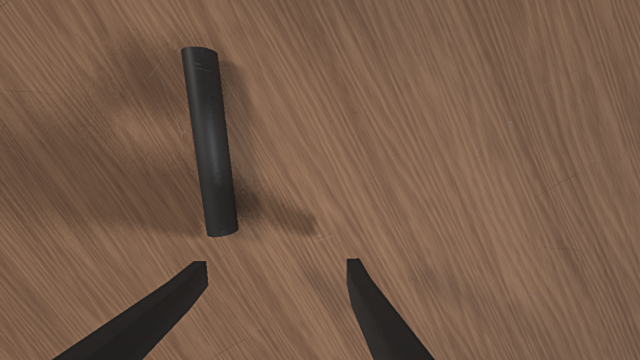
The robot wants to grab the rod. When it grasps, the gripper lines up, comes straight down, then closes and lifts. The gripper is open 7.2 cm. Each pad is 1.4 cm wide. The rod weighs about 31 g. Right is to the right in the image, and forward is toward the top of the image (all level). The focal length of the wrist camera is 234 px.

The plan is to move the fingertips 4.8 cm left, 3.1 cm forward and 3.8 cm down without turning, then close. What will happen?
It's held firmly, and lifts cleanly.

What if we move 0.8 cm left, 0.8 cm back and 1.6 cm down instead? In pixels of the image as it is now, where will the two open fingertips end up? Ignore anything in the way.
(207, 271) and (329, 269)
